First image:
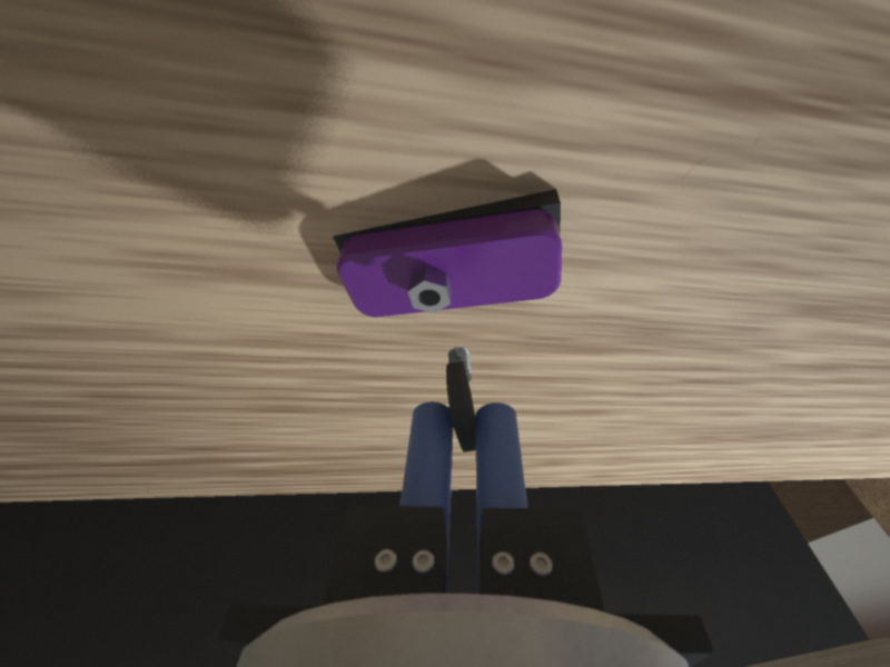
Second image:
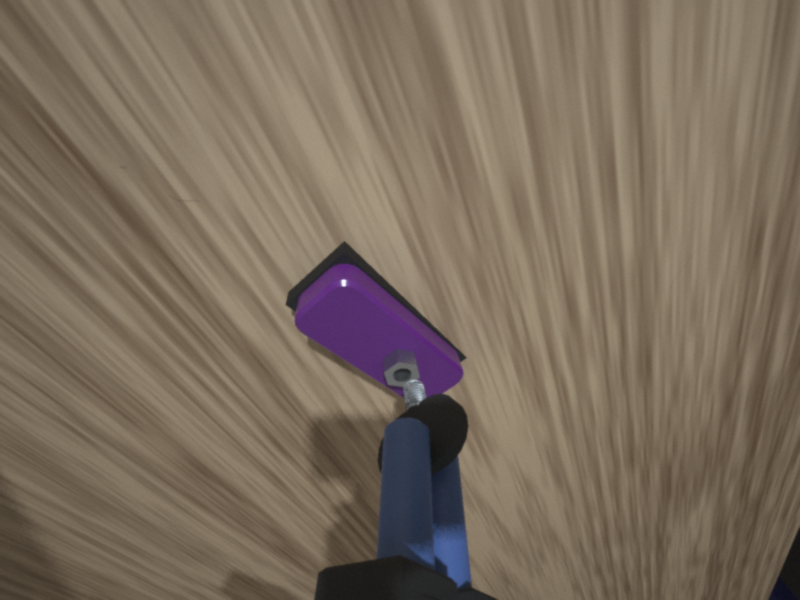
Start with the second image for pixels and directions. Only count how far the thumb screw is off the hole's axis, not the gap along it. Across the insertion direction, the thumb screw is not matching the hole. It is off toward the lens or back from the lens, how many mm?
Toward the lens, 14.3 mm.
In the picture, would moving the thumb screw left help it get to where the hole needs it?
Yes
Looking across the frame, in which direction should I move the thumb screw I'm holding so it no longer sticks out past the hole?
To the left.
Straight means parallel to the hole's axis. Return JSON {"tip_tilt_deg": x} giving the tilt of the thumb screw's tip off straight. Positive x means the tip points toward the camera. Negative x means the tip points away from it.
{"tip_tilt_deg": -4}
